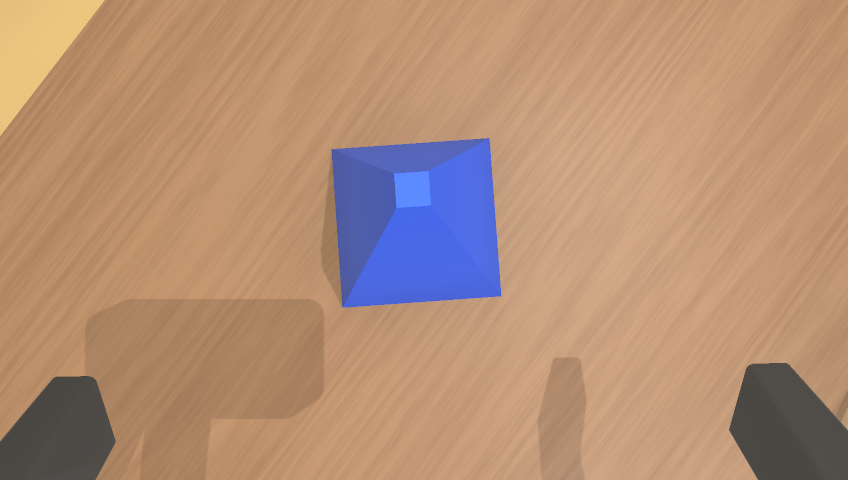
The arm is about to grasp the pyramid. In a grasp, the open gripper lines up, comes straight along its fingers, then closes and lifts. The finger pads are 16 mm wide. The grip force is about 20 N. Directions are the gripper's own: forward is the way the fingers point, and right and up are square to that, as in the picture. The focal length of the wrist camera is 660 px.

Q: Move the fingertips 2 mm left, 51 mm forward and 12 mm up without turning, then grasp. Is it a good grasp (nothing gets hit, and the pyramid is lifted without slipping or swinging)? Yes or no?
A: Yes

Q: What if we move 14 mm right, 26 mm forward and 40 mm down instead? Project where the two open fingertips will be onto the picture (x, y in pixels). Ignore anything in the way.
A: [254, 459] and [713, 449]
